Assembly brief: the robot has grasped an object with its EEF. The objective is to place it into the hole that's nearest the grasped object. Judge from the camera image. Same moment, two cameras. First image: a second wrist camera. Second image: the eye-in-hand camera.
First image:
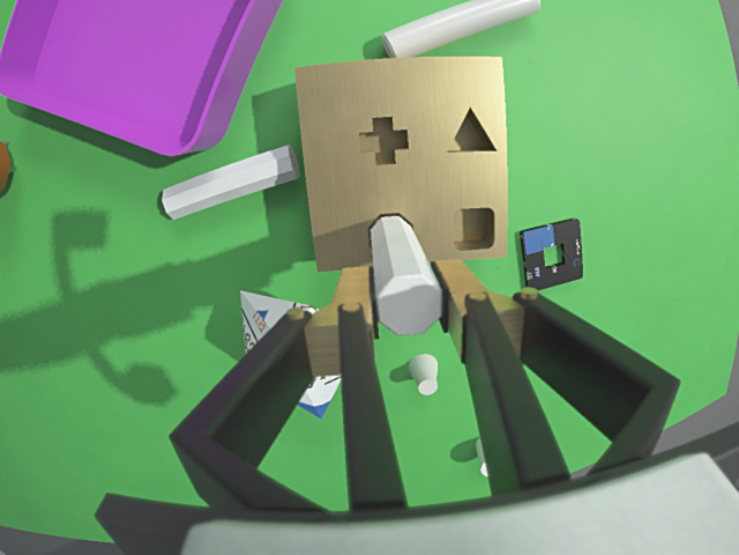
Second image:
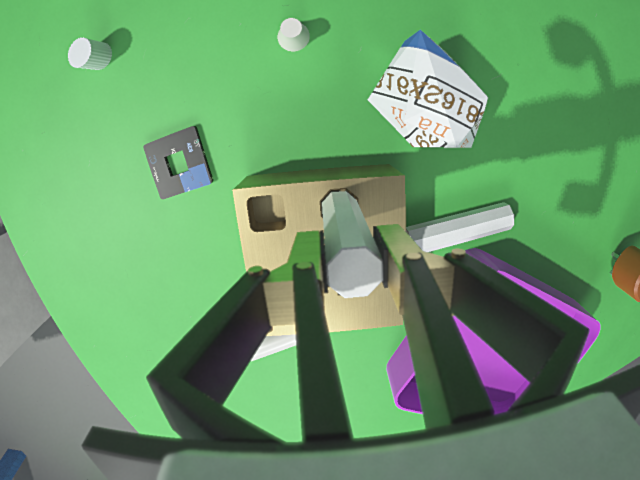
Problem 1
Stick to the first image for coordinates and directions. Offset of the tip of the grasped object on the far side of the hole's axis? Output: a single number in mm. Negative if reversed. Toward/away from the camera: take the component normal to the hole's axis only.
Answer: -0.1
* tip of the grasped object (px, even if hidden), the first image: (391, 235)
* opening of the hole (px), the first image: (391, 235)
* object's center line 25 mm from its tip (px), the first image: (395, 249)
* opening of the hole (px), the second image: (339, 207)
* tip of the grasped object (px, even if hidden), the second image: (339, 208)
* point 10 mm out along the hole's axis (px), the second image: (340, 212)
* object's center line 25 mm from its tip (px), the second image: (342, 221)
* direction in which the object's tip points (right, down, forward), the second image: [-0.01, -0.36, 0.93]
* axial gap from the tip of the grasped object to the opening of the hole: 1.5 mm
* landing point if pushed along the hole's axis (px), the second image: (339, 207)
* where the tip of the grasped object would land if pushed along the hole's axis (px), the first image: (391, 235)
